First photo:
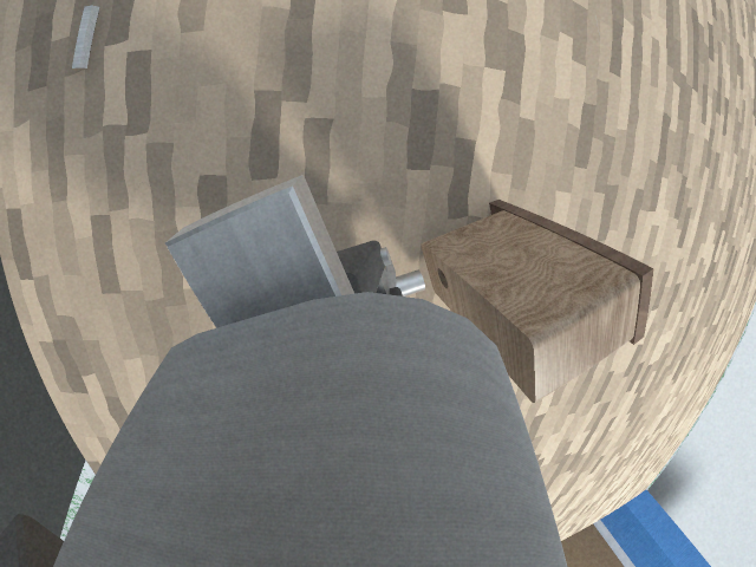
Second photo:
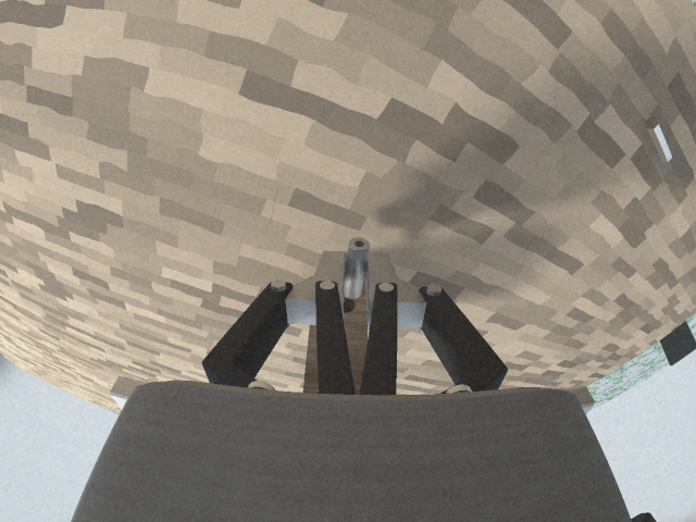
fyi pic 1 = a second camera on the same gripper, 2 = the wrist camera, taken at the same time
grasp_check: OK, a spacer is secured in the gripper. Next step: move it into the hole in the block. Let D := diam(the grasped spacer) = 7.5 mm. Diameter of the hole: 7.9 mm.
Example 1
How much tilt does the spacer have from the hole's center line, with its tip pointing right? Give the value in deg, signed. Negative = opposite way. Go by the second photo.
-3.0
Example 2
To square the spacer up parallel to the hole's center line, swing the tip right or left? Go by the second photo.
right
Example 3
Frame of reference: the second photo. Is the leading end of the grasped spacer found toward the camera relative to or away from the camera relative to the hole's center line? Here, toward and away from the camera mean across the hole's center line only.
away
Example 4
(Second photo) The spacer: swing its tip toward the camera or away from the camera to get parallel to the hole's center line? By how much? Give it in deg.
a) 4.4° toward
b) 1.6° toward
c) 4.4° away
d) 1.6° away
c
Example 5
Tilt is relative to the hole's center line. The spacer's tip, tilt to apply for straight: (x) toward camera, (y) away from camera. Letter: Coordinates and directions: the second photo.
y
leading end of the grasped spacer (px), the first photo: [421, 279]
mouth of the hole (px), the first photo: [442, 278]
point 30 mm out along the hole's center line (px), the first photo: [364, 312]
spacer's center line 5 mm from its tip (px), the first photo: [408, 284]
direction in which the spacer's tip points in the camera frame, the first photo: [0.95, -0.31, 0.05]
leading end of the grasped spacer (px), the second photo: [351, 291]
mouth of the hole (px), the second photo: [345, 304]
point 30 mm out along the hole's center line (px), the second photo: [348, 254]
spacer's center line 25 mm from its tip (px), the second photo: [359, 244]
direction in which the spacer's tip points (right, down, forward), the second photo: [-0.10, 0.74, 0.67]
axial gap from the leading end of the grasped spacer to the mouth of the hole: 7.1 mm
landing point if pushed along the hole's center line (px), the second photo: [350, 302]
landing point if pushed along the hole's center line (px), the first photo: [439, 271]
